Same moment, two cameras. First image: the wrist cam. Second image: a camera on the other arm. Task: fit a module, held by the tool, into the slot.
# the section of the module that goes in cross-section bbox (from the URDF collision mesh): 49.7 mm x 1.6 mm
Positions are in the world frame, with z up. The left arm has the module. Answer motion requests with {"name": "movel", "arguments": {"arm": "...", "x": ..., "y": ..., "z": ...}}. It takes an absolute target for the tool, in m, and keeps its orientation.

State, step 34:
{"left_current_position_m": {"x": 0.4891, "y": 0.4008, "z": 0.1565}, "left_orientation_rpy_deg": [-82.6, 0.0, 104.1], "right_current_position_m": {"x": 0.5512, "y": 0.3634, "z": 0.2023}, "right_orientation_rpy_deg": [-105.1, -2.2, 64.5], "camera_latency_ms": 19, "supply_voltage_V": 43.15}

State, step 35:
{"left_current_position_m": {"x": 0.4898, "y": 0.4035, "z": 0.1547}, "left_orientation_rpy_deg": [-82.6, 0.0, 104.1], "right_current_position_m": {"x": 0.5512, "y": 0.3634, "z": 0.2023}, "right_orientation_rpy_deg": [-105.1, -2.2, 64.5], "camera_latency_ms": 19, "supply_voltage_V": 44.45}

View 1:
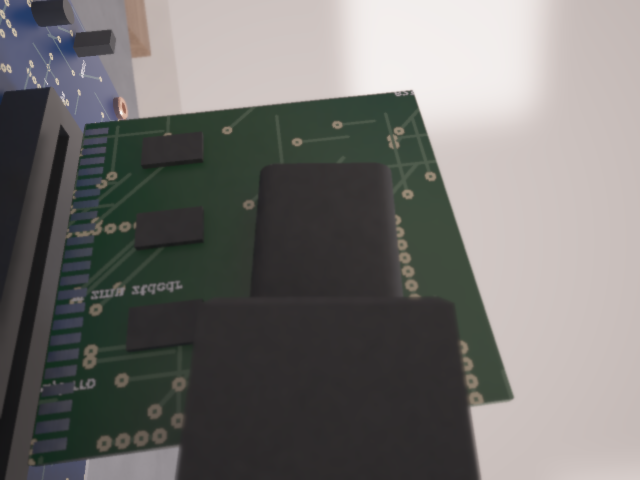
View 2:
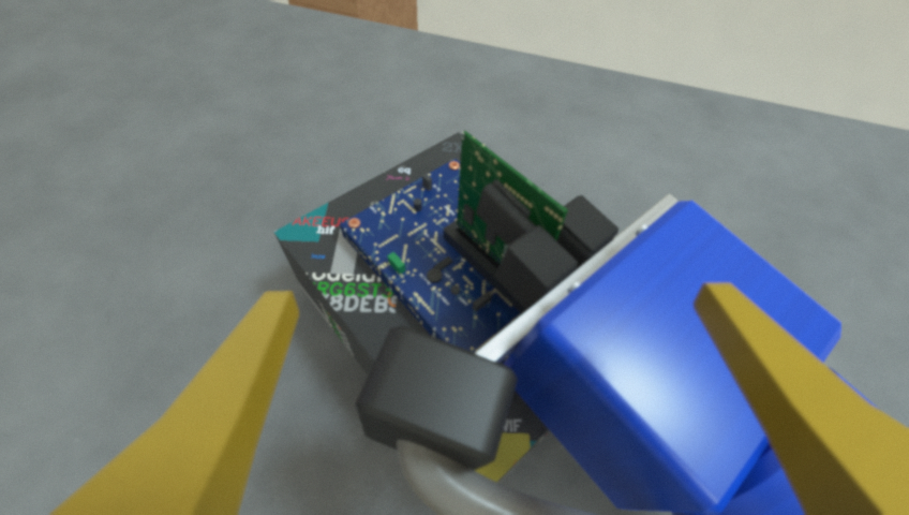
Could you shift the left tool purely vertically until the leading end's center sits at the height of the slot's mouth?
{"name": "movel", "arguments": {"arm": "left", "x": 0.4898, "y": 0.4035, "z": 0.1513}}
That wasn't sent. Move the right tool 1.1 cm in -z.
{"name": "movel", "arguments": {"arm": "right", "x": 0.5512, "y": 0.3634, "z": 0.1913}}
